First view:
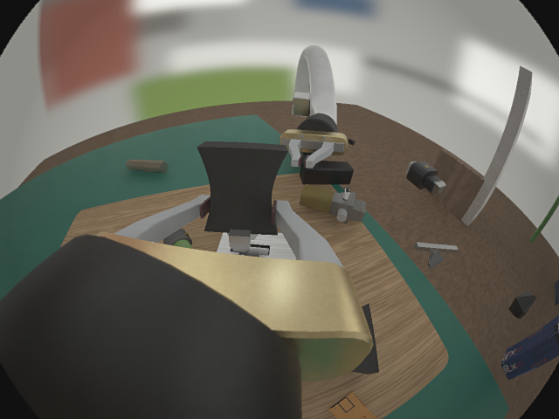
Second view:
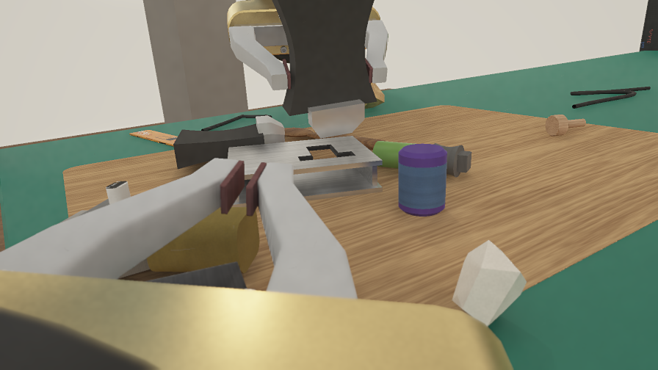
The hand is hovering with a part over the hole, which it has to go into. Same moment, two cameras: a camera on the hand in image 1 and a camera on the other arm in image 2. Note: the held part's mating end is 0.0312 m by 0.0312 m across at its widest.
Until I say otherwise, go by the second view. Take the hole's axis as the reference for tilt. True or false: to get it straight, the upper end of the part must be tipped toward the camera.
False

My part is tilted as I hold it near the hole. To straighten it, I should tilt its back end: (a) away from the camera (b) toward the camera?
a

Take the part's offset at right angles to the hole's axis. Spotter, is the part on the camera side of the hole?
Yes

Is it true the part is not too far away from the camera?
Yes

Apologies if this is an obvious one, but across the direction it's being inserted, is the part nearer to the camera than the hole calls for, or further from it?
nearer

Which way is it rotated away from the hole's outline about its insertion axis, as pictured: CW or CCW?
CCW

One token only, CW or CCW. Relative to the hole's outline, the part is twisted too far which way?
CCW

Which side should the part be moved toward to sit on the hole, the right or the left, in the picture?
left

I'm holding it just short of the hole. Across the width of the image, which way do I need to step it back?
To the left.
